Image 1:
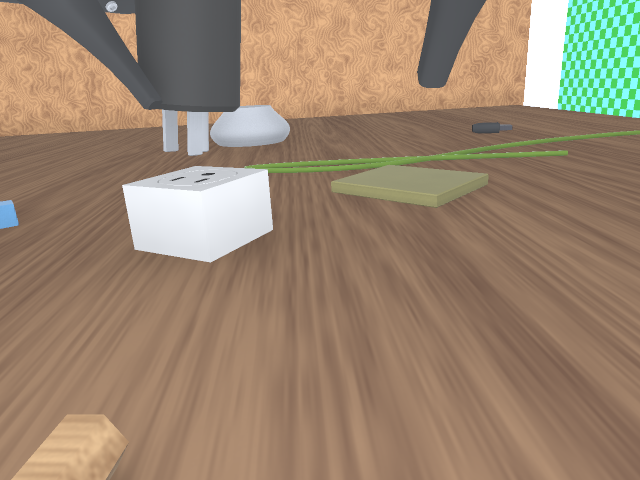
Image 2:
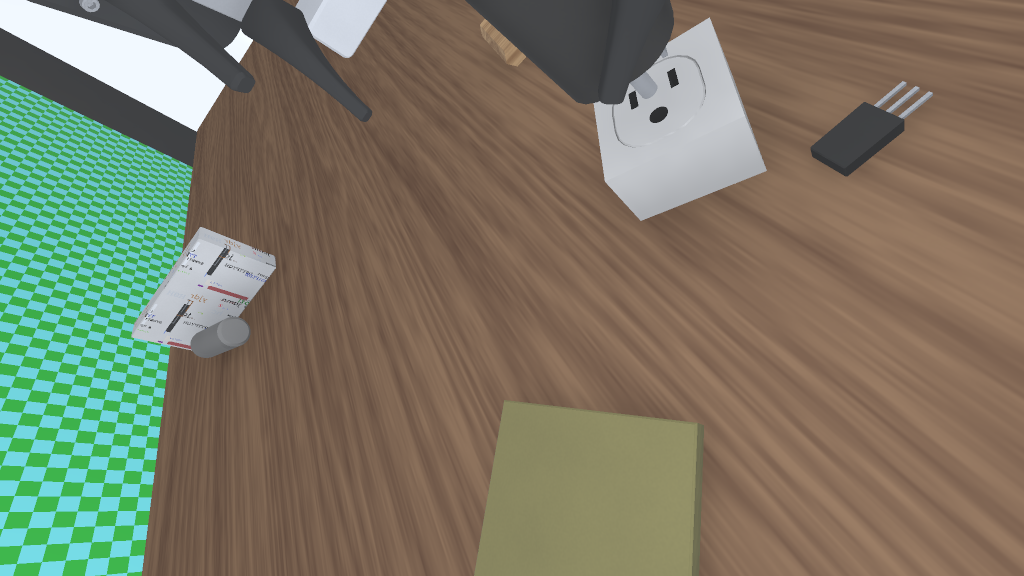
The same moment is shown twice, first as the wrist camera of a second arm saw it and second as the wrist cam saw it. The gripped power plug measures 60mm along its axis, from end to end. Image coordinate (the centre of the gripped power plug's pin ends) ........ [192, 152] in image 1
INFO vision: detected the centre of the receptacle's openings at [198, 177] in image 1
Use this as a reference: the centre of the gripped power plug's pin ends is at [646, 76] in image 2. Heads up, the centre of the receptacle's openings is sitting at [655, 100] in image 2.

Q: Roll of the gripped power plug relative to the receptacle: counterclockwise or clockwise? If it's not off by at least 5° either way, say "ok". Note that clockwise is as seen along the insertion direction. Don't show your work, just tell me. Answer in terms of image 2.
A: ok
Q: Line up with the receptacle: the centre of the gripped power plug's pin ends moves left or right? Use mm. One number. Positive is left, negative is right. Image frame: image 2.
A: 1
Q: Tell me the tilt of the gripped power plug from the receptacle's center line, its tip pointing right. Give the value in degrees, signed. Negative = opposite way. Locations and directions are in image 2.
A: 6
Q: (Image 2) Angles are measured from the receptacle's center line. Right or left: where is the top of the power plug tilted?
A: left
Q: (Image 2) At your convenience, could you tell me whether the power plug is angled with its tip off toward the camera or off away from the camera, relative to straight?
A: Away
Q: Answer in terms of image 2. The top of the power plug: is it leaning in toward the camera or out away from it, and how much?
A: In toward the camera, 4 degrees
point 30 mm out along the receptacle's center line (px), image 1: [187, 99]
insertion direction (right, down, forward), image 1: [0.05, 0.94, 0.32]
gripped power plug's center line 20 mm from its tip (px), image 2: [609, 31]
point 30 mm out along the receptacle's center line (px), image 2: [609, 25]
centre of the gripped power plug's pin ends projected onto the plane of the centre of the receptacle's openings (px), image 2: [659, 98]
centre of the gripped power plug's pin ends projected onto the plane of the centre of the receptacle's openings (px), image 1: [195, 176]
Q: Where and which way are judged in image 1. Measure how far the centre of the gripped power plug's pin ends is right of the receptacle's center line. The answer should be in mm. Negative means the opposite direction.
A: -1
